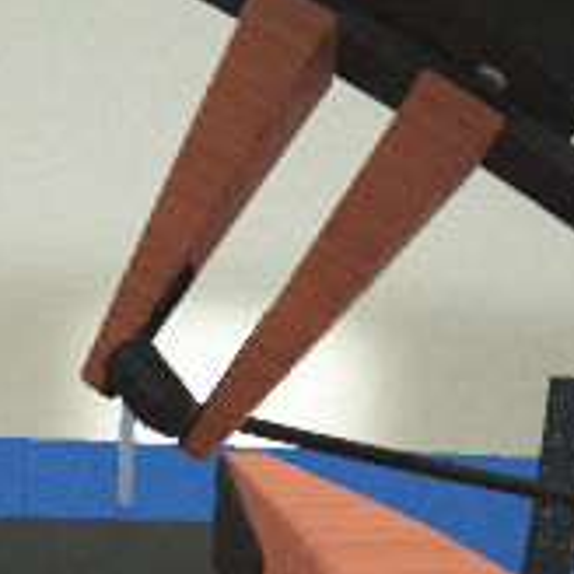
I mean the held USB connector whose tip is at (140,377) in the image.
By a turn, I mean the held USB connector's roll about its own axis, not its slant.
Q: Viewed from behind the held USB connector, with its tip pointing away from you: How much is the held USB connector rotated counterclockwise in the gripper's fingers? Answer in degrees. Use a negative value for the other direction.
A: 18.3

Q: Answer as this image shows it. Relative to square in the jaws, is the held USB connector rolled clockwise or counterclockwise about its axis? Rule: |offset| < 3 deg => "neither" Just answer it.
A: clockwise

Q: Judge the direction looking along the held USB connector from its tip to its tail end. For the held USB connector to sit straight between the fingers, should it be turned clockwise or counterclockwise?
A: counterclockwise
